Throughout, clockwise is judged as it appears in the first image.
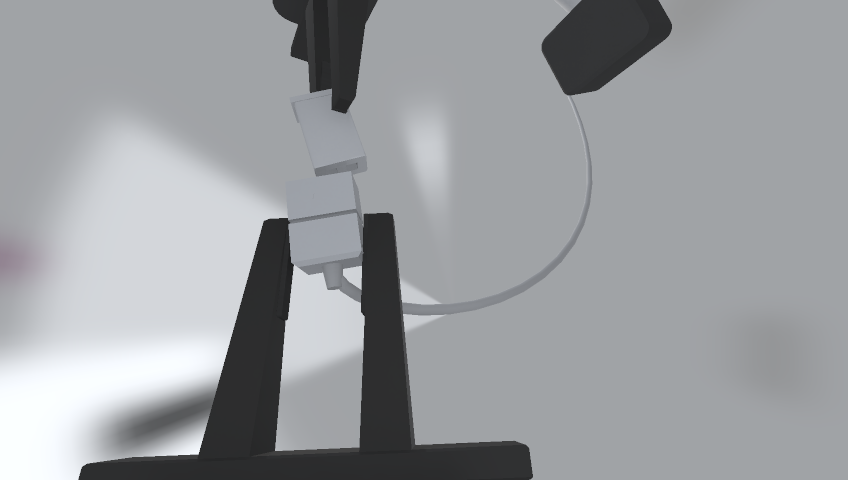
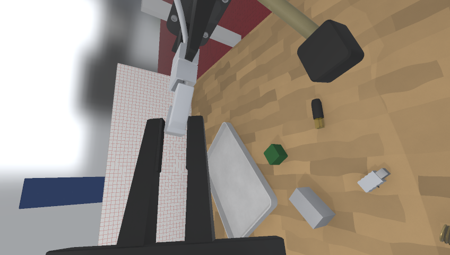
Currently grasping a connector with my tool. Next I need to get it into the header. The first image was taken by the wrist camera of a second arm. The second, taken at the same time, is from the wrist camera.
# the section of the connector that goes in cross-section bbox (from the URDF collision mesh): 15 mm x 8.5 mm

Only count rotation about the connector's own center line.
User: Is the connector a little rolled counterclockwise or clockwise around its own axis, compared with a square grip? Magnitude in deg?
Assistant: 22 degrees counterclockwise
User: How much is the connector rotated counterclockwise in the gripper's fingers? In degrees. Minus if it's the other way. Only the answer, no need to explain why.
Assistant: 22
